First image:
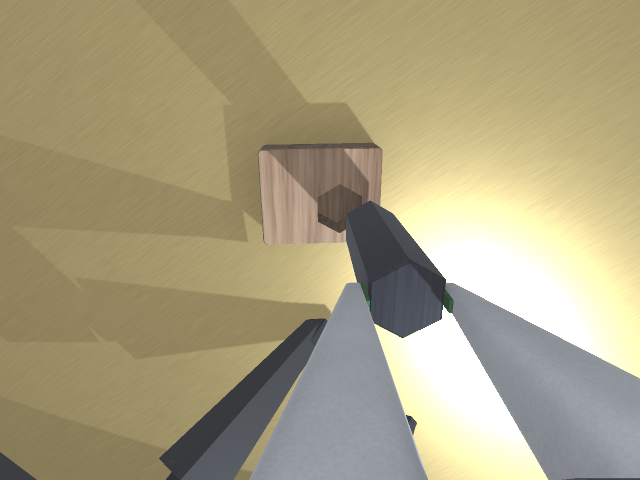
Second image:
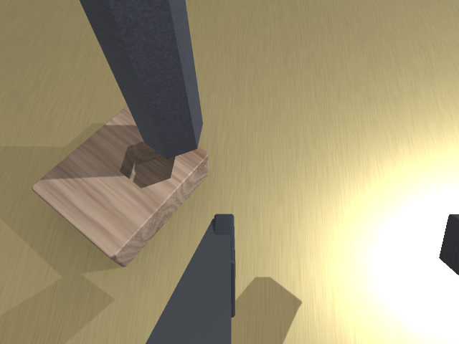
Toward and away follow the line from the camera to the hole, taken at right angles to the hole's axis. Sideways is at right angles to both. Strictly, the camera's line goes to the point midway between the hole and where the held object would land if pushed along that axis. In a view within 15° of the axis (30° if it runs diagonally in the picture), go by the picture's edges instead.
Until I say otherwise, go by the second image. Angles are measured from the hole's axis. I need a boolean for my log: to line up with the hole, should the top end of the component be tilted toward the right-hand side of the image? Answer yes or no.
yes
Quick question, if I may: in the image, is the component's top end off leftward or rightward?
It is off 2° leftward.
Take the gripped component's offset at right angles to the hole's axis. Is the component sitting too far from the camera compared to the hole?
Yes
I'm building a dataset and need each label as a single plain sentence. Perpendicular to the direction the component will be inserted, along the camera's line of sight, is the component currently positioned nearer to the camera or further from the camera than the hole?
It is positioned further from the camera.
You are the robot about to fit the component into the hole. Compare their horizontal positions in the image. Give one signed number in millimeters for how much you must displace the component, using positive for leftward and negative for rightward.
+18 mm
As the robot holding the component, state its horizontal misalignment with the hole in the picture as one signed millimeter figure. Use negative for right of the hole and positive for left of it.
-18 mm
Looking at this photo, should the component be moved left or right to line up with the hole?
It should be moved left.
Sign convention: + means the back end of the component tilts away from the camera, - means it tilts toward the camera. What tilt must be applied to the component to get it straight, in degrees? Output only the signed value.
-2
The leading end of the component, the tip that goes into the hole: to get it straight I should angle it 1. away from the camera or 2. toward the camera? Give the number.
1
